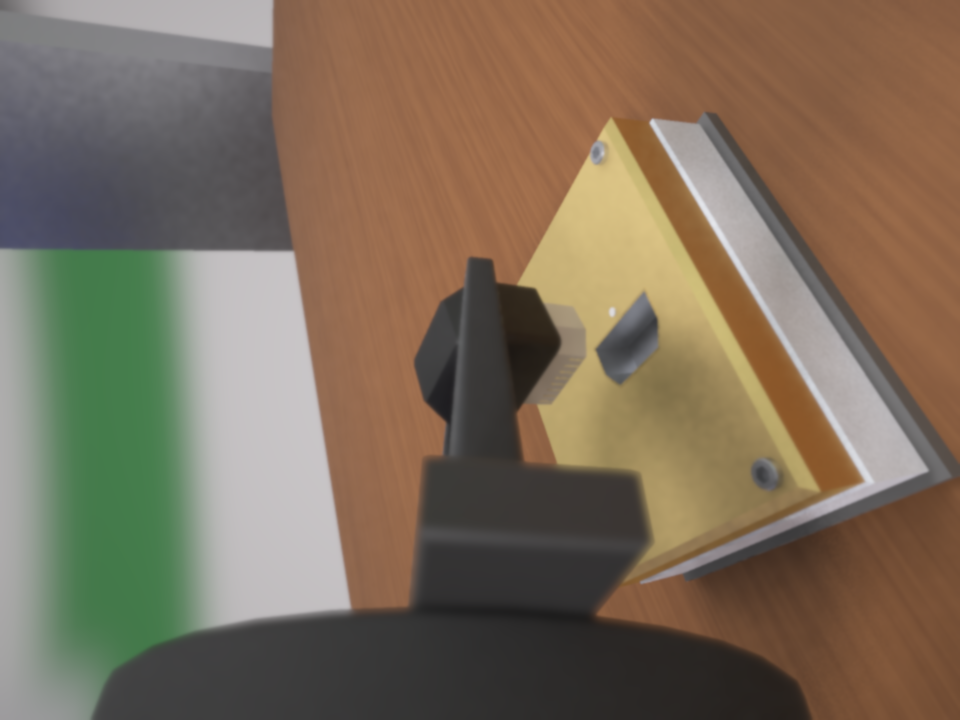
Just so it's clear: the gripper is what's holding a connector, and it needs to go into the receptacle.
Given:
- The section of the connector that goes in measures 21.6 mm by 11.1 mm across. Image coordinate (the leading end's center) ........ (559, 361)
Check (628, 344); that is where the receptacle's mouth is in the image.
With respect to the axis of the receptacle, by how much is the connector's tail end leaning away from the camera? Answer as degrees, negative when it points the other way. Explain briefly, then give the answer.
If it were straight, the connector would be seen about 59° from end-on
It's seen about 54° from end-on
Its tail end leans 59 - 54 = 5° closer to the camera, so its leading end points farther from the camera
So: -5

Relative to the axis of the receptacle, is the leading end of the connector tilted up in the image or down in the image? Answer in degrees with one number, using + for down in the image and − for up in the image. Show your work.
Leading end at (559, 361)
20 mm back along its center line: (475, 355)
If it were straight, that would be at (472, 368)
The difference has a component of 12.7 px up in the image
At about 5.07 px/mm, that's 12.7 / 5.07 = 2.5 mm
Its tail end leans asin(2.5 / 20) = 7° that way, so its leading end points down in the image
So: 7

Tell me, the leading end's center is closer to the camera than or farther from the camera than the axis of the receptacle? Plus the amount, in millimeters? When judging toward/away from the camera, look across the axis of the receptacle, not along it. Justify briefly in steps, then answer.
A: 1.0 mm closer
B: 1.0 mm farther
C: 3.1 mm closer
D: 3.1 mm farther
Leading end at (559, 361), receptacle at (628, 344)
Gap along the axis ≈ 15.6 mm
Pushed straight in, it lands at (620, 357)
Its miss has a component of 8.7 px farther from the camera
Scale that way ≈ 2.81 px/mm
Offset = 8.7 / 2.81 = 3.1 mm
So: D

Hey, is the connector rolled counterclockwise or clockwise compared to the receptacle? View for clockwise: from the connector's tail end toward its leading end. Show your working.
Across its leading end, its midline runs from (536, 394) to (584, 325)
Matched to the receptacle, that would run from (534, 387) to (588, 332)
So it's rolled about 11° counterclockwise
So: counterclockwise
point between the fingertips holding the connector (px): (468, 334)
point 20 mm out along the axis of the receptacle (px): (547, 349)
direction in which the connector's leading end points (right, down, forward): [0.88, 0.06, 0.47]
